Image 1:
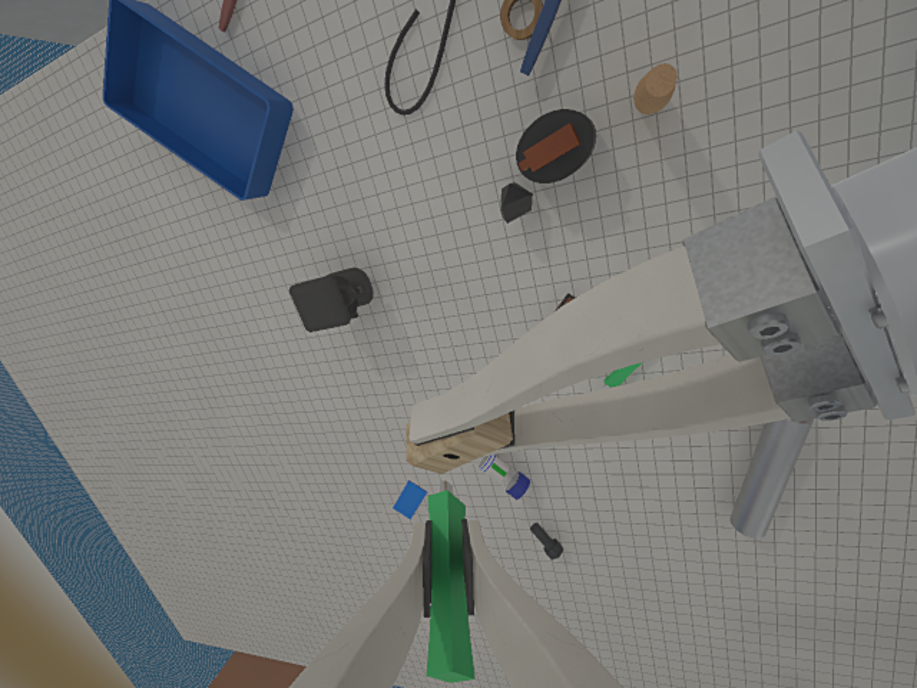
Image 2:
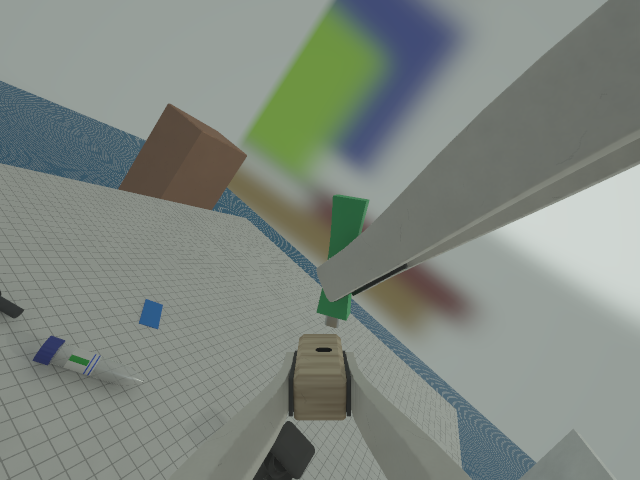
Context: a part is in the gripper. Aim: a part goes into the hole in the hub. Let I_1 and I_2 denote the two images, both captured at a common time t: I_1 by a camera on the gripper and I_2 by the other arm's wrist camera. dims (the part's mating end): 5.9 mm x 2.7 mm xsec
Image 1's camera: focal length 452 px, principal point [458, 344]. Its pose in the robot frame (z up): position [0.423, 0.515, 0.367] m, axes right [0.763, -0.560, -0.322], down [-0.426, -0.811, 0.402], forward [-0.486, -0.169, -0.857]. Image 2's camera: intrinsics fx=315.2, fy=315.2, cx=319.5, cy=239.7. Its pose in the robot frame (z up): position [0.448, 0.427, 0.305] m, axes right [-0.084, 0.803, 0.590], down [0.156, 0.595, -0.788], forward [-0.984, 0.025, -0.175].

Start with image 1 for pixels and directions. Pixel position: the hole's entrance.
[451, 456]
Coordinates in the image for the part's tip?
[446, 484]
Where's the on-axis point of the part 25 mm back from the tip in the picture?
[448, 563]
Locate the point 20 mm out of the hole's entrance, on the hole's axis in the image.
[455, 515]
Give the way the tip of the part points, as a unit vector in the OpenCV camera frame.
[-0.04, -0.70, 0.71]
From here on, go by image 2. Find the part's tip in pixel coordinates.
[331, 325]
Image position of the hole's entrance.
[323, 349]
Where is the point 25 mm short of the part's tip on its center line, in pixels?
[340, 267]
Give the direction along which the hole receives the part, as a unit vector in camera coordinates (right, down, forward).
[0.00, 0.99, 0.16]
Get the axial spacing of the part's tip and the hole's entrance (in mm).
10.5
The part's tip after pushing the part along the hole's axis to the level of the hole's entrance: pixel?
[331, 349]
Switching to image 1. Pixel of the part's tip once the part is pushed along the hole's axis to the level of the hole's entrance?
[444, 454]
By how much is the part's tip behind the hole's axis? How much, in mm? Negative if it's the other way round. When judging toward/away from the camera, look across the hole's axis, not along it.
-2.1
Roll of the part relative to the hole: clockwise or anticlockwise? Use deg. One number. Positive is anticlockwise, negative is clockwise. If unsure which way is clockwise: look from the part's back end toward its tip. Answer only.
-17.7
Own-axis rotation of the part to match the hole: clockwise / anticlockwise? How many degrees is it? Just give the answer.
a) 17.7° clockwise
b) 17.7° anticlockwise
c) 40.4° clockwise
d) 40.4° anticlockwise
b
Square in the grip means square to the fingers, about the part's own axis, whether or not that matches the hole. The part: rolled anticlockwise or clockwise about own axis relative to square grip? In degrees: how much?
28.2° anticlockwise
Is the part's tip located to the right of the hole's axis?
no
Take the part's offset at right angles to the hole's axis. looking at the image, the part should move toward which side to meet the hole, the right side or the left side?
the right side
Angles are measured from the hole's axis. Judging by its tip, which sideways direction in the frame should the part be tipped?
Left
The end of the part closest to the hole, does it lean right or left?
It leans right.
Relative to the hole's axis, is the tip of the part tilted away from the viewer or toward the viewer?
away
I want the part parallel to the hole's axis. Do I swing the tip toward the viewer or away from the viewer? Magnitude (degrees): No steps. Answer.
9.1° toward
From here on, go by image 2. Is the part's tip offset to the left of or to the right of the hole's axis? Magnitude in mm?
3.1 mm right
